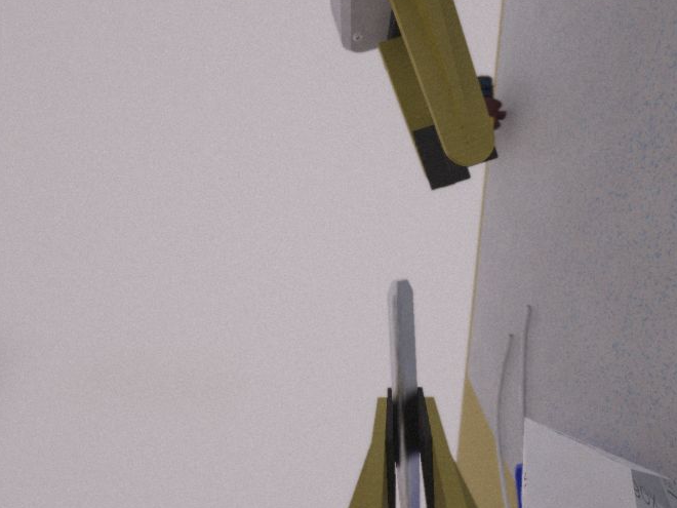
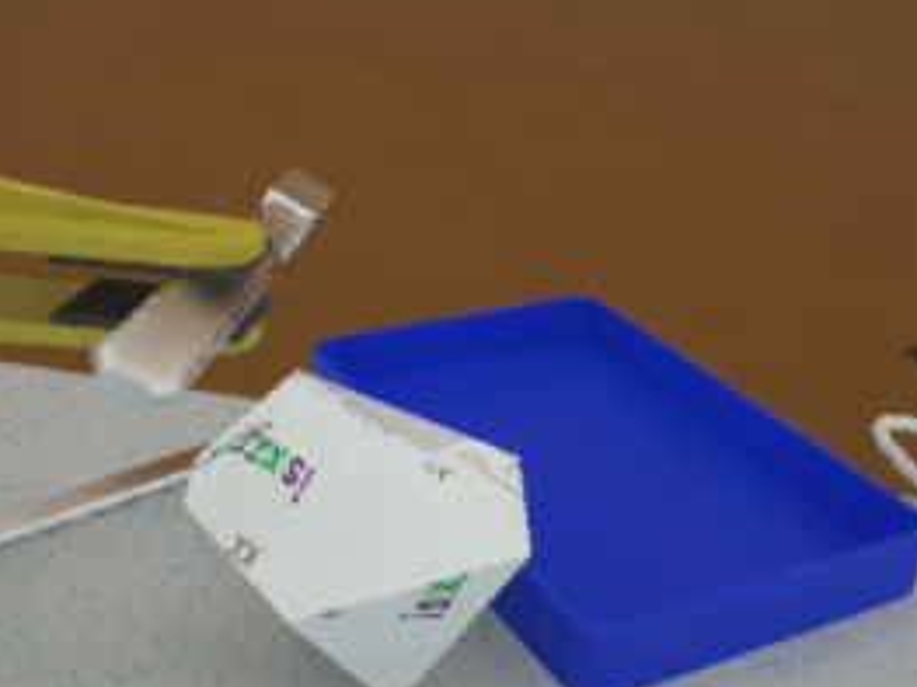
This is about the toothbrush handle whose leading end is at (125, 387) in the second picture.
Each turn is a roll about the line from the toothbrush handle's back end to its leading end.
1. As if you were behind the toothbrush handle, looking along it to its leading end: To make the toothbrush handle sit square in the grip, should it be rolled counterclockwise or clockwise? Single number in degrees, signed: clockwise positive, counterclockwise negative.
25.9
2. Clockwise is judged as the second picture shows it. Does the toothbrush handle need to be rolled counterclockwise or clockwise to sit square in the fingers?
Counterclockwise
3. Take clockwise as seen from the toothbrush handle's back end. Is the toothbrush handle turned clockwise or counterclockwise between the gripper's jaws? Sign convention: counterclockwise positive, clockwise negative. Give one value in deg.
25.9
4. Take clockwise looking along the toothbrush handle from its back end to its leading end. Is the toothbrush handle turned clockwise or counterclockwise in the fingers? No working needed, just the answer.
Counterclockwise
